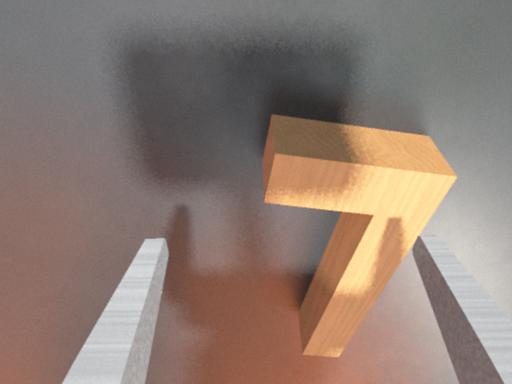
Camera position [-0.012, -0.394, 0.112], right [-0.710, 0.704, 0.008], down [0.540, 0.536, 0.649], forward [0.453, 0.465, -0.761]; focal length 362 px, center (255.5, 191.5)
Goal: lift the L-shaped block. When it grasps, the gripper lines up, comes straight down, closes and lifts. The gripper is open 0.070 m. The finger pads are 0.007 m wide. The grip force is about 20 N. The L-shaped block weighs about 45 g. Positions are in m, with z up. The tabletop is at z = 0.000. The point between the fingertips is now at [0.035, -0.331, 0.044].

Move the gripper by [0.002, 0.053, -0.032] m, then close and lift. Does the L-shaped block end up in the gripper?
Yes.

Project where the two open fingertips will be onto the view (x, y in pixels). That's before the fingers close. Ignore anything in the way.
[281, 249] and [448, 247]

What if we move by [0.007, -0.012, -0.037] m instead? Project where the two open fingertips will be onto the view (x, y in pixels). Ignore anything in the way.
[147, 158] and [344, 156]

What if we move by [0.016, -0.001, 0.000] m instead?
[130, 268] and [363, 265]

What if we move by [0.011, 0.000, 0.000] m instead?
[143, 263] and [379, 260]

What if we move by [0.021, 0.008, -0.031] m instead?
[166, 218] and [348, 216]
